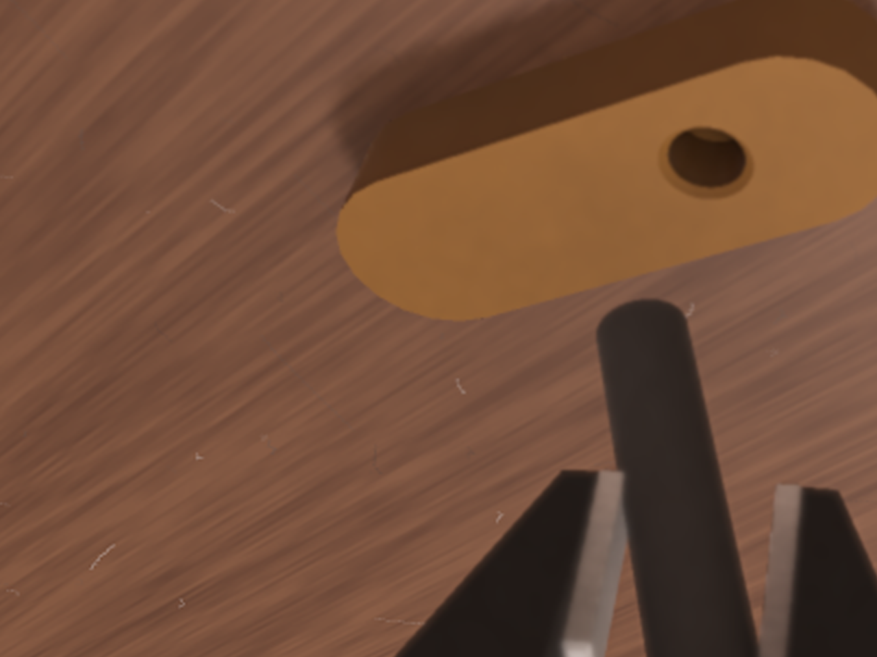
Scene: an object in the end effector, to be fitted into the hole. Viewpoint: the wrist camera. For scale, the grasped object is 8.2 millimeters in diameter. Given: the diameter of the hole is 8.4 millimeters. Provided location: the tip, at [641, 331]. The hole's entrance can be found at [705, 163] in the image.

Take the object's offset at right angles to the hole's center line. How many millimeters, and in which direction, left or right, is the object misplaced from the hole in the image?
2.9 mm, left

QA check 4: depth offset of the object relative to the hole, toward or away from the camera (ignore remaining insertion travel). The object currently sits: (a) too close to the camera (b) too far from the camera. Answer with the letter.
a

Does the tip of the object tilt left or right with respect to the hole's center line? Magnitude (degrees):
left, 17°

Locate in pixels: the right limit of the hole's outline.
[744, 171]

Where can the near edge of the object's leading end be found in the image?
[647, 299]

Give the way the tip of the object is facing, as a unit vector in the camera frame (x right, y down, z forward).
[-0.19, -0.68, 0.71]

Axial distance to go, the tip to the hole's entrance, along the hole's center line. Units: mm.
28.9 mm

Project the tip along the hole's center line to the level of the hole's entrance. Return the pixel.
[685, 125]
